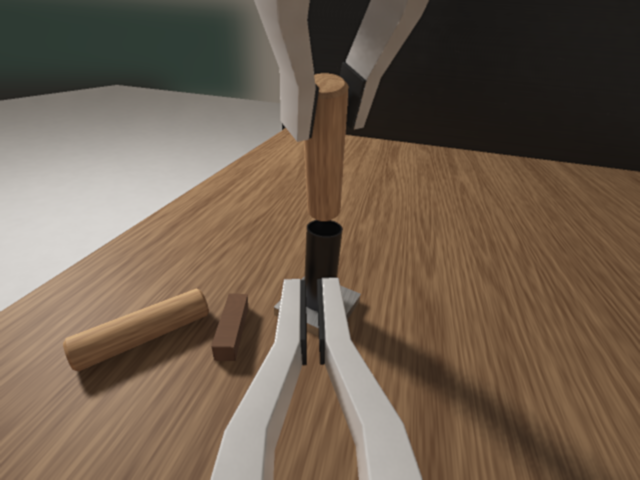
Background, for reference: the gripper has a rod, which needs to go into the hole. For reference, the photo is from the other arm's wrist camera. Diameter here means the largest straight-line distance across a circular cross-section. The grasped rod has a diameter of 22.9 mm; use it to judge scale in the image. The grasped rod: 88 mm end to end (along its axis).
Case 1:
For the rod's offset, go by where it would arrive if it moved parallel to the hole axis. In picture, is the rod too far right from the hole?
No
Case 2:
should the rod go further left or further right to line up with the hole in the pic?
further right
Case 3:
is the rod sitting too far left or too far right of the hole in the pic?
too far left
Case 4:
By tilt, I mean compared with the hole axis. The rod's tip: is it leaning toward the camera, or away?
away
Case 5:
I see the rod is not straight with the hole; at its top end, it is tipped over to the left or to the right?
It is tipped to the left.
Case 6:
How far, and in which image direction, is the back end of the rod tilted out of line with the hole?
2.7° to the left
